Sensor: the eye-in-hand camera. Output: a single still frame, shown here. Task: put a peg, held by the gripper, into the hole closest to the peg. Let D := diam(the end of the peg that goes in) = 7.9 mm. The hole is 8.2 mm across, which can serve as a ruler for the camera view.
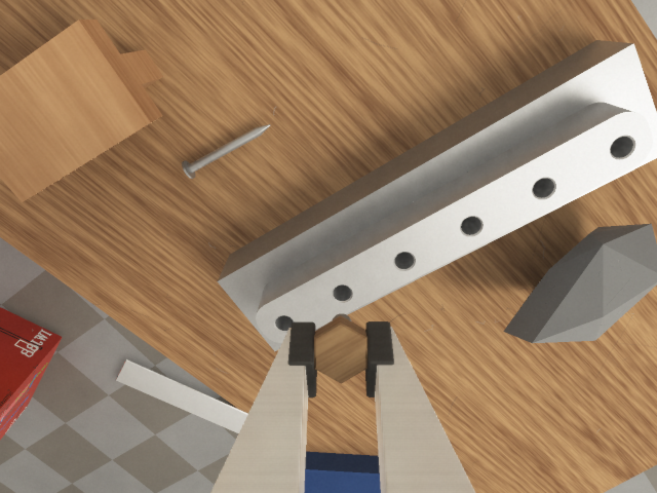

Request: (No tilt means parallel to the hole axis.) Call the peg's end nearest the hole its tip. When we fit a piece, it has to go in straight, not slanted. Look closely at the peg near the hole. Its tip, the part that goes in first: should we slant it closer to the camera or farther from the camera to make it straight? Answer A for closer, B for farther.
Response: A

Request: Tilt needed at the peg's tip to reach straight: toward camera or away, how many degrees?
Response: Toward, 26°

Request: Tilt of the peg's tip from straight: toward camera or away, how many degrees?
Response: Away, 26°

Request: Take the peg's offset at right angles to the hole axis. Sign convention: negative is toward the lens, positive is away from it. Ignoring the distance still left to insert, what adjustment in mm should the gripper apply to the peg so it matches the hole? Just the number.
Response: 3
